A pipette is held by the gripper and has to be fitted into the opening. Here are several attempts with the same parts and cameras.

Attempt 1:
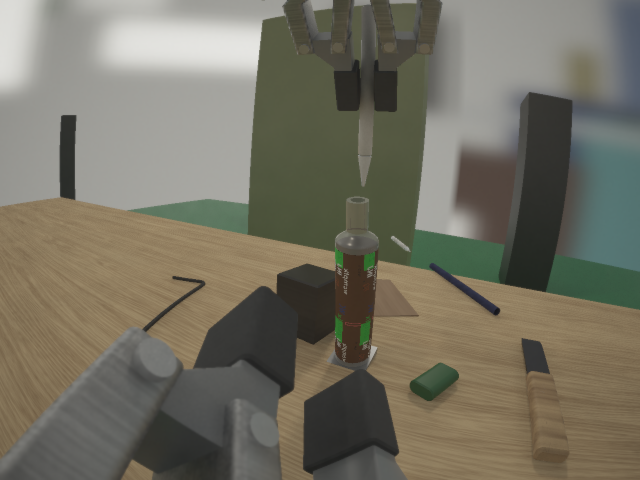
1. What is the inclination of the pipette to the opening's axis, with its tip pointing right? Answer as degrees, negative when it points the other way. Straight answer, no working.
-2

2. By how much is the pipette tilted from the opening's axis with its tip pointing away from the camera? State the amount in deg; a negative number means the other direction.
-1

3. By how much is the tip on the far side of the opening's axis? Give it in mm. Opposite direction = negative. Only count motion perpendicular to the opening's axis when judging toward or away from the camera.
2
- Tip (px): (363, 186)

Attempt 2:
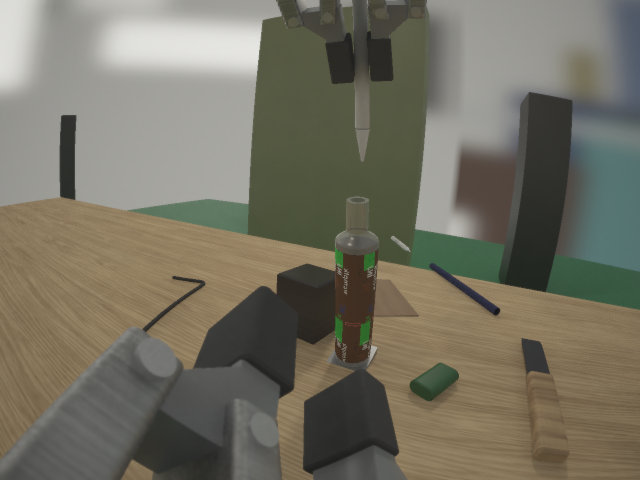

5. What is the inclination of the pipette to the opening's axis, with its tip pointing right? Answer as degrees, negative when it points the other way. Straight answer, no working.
0

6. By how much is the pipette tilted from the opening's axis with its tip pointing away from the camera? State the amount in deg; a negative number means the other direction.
0

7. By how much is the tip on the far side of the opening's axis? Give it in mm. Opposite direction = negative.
0
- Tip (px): (362, 161)

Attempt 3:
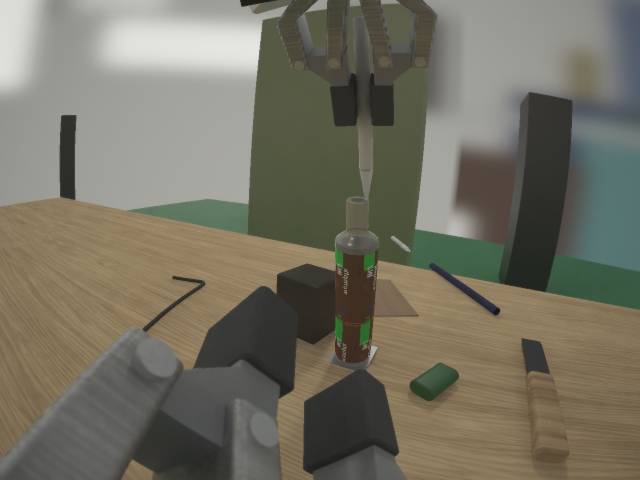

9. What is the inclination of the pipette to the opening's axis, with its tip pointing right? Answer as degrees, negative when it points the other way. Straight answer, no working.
2

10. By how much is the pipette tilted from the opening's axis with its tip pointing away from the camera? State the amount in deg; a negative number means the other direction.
0
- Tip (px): (366, 199)

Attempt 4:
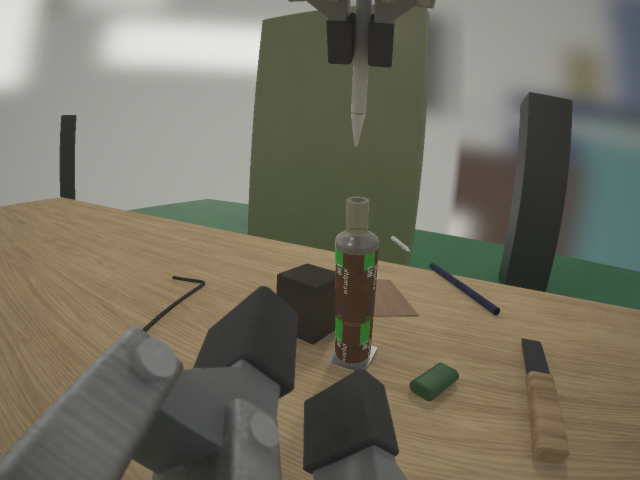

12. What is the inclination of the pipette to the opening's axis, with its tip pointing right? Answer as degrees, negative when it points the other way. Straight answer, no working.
-4

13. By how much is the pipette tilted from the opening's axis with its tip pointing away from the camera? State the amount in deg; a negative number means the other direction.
4

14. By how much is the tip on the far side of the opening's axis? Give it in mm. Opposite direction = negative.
-4
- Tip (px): (355, 146)

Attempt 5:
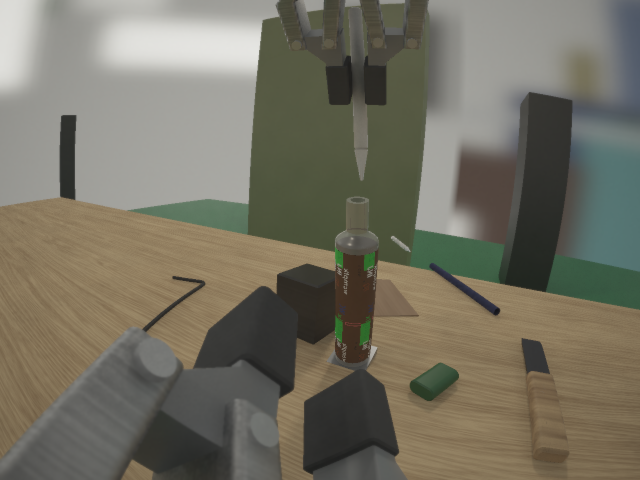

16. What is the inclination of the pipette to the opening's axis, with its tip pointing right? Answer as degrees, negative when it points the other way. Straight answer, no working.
1

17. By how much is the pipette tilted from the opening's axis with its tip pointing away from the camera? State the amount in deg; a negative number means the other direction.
-10

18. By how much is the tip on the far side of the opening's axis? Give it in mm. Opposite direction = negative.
1
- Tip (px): (361, 180)

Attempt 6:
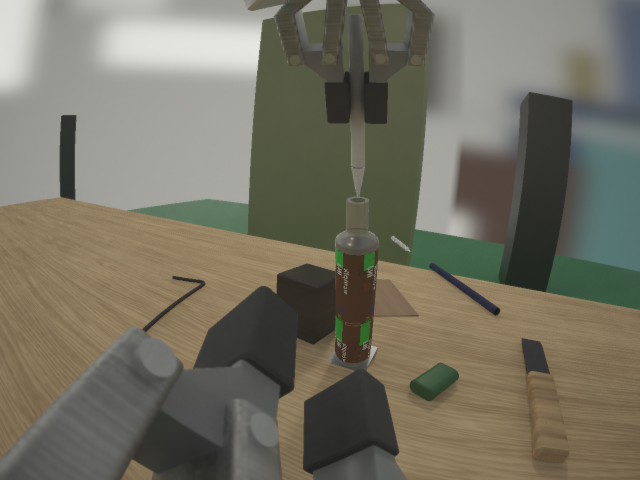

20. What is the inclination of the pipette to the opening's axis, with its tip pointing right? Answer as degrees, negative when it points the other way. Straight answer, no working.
0

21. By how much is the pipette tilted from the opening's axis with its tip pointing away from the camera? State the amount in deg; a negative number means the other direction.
3

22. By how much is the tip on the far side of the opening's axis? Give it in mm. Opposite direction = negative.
2
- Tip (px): (357, 196)

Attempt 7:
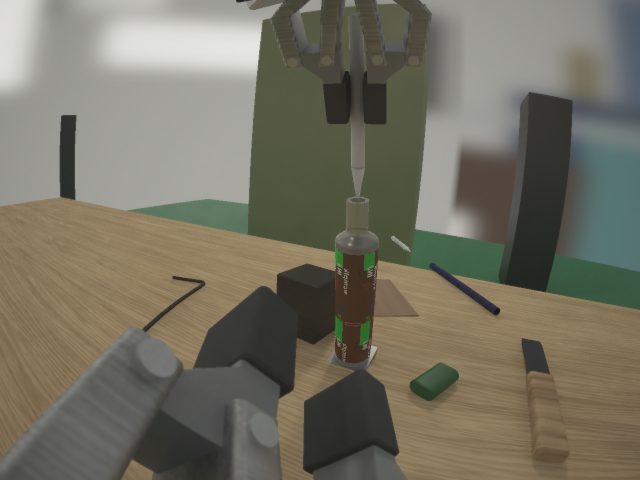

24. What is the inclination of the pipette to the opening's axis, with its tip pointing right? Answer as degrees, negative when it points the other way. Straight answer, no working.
0

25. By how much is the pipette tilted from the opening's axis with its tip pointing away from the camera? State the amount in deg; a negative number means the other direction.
0

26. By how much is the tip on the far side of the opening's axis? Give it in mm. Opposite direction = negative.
0
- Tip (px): (357, 197)
